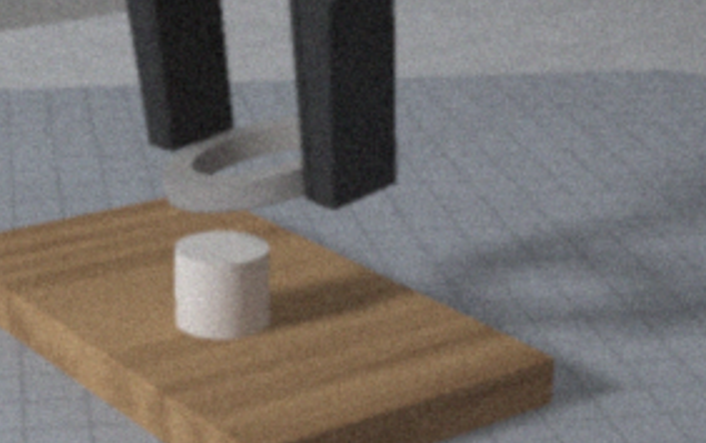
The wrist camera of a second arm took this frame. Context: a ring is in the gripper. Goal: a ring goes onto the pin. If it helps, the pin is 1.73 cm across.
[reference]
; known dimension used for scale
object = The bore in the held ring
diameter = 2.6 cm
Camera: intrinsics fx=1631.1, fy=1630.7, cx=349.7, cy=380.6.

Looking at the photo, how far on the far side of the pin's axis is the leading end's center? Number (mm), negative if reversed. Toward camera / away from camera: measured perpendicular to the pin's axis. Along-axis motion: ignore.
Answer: 6.4
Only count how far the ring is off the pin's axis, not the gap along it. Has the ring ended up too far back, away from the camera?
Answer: Yes
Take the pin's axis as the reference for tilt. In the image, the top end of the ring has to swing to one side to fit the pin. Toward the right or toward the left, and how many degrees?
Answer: Toward the right, 13.5°
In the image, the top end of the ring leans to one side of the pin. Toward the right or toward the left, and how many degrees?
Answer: Toward the left, 13.5°
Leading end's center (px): (266, 174)
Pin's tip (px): (221, 247)
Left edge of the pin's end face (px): (174, 247)
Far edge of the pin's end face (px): (222, 231)
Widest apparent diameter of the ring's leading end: 203 px
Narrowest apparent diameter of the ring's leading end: 58 px
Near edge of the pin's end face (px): (221, 263)
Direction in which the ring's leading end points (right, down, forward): [0.21, 0.89, 0.41]
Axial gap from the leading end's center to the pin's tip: 11.9 mm
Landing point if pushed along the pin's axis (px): (266, 235)
